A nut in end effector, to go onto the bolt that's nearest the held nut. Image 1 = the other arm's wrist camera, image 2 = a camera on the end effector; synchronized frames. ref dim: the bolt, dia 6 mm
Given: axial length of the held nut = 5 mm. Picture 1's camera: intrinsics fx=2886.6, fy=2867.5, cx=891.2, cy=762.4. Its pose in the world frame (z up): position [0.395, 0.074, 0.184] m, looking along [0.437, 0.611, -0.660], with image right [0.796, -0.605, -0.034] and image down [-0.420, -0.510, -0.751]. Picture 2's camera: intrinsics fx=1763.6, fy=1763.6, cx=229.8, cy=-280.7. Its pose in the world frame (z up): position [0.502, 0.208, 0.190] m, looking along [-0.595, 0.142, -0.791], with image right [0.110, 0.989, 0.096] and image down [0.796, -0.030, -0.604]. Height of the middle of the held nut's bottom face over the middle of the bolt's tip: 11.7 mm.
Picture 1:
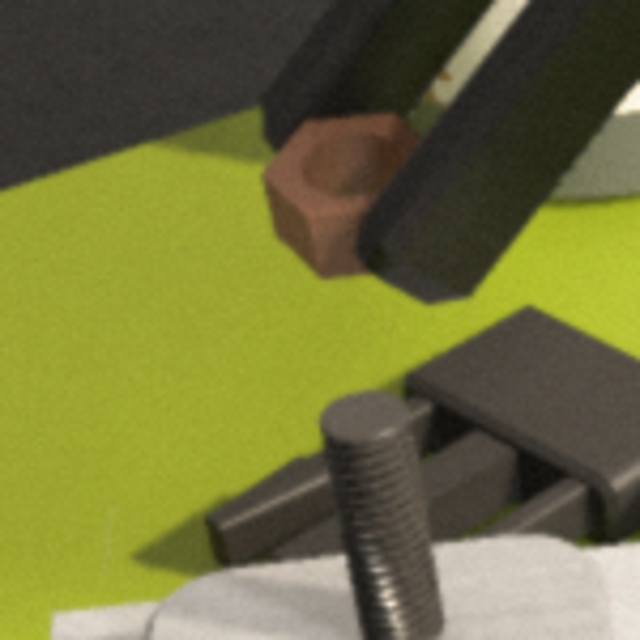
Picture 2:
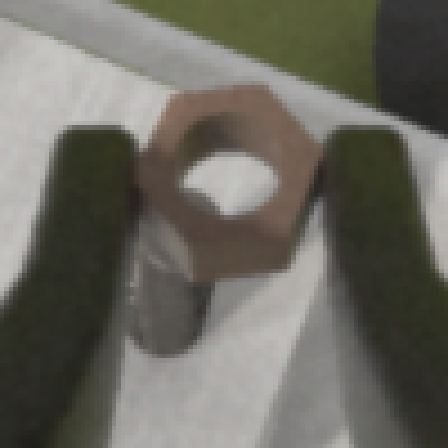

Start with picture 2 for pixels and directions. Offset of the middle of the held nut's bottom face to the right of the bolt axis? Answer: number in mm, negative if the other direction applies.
2.6

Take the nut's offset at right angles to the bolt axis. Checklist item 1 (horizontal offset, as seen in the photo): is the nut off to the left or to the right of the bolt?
Right

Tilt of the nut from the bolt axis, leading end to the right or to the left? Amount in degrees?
Right, 8°

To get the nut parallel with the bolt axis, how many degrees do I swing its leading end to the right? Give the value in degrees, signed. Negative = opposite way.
-8

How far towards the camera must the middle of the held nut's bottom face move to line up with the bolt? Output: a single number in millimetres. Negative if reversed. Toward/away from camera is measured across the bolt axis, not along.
-2.5
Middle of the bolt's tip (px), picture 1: (363, 413)
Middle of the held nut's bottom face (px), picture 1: (364, 229)
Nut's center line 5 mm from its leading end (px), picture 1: (352, 165)
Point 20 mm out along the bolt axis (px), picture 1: (311, 139)
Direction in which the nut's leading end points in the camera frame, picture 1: [0.02, 0.65, 0.76]
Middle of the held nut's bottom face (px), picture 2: (230, 202)
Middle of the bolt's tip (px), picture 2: (182, 227)
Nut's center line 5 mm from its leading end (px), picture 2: (227, 163)
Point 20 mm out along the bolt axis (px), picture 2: (208, 94)
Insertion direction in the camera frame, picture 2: [-0.10, 0.60, 0.79]
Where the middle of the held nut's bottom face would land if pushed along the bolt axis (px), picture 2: (213, 273)
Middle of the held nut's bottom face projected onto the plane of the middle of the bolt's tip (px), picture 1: (392, 385)

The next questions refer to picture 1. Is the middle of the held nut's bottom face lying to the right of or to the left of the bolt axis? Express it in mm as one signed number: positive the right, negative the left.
2.2

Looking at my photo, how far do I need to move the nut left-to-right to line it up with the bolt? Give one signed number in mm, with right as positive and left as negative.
-2.2 mm

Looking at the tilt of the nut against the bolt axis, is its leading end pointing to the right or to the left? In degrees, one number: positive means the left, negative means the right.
-1
